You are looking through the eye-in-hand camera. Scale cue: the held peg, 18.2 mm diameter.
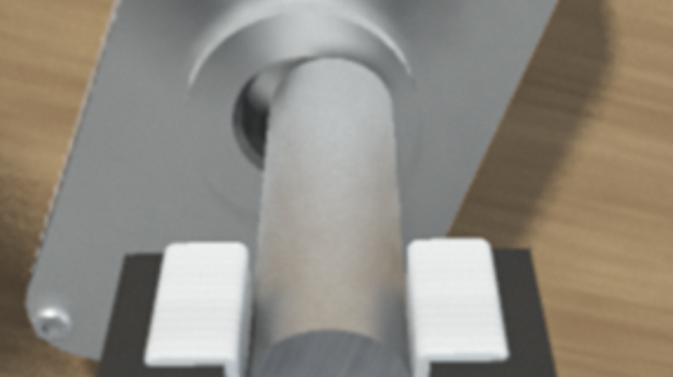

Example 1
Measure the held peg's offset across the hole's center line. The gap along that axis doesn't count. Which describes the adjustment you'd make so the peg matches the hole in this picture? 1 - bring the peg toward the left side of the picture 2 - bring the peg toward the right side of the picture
1

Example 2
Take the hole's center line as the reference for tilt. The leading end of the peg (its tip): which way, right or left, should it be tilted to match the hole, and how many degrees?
Left, 3.5°

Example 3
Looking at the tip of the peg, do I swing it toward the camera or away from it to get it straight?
Away

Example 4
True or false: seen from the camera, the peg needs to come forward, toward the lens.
False

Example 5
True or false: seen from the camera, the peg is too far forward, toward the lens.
True
